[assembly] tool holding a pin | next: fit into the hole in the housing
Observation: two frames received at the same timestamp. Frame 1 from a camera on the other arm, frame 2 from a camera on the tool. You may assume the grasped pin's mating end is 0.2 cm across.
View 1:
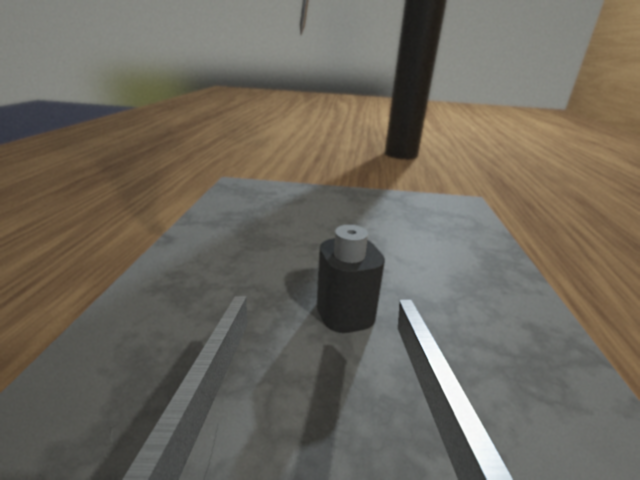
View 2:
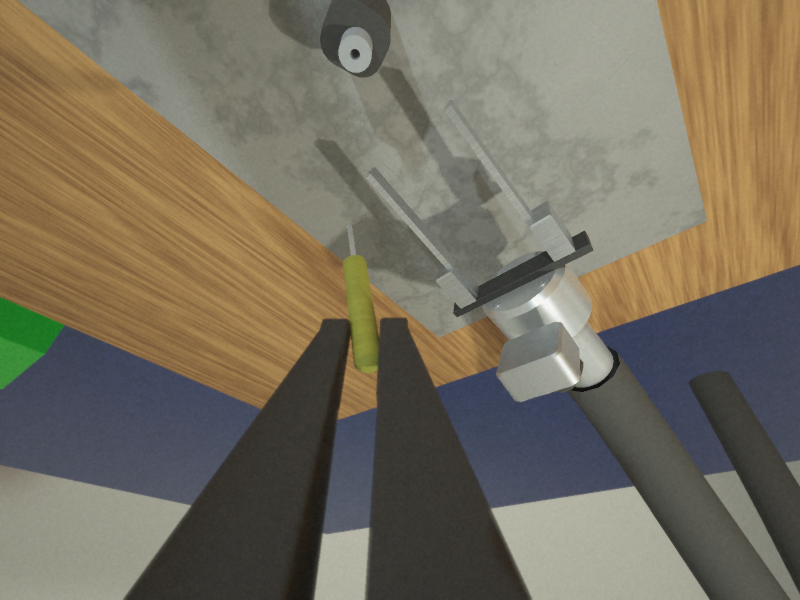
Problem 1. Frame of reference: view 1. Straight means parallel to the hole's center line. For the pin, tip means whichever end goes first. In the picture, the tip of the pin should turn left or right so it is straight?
right

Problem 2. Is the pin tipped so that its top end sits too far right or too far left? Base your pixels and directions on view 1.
right

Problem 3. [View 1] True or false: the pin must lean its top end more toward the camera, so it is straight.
False

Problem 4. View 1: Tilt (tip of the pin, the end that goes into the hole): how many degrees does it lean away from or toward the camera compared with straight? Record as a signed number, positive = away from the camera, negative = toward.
4.7°

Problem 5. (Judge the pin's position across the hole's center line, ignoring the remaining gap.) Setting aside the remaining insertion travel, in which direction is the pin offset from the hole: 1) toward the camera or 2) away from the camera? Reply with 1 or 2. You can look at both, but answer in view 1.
1

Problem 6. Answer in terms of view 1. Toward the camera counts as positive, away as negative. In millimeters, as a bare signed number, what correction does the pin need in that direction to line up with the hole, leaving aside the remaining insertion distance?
-27.6

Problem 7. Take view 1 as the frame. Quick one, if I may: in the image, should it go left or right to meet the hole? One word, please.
right

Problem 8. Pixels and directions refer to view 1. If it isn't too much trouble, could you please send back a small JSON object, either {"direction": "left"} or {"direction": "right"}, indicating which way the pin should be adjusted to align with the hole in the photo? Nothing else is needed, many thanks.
{"direction": "right"}
